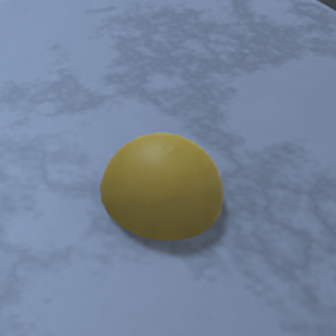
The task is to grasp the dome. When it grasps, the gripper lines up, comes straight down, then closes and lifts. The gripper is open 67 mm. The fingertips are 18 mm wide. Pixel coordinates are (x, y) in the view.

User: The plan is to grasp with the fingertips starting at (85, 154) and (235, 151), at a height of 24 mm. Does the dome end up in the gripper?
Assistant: No.
